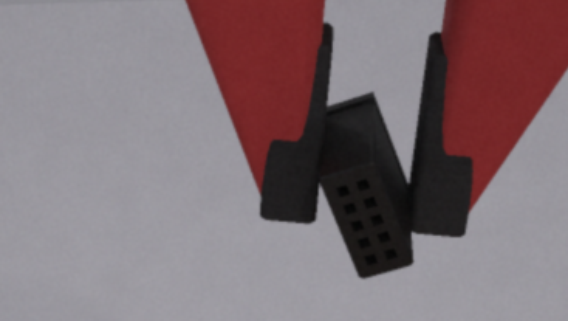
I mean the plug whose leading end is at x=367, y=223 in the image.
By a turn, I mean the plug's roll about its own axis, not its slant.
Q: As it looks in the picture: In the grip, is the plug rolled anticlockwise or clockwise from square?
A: anticlockwise
